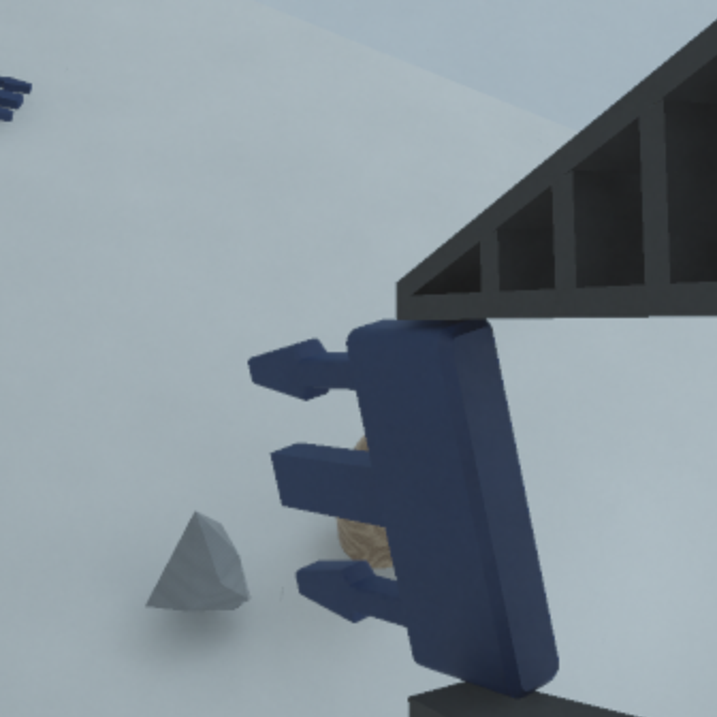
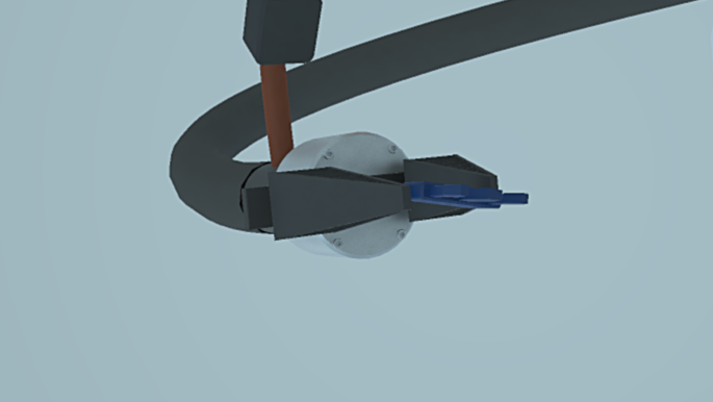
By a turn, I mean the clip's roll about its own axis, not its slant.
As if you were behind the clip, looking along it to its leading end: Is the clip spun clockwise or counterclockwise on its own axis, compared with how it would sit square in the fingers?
Counterclockwise
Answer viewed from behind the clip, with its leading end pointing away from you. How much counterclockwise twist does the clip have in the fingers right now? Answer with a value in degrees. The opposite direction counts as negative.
12.4
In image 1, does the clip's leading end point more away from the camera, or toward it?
Away
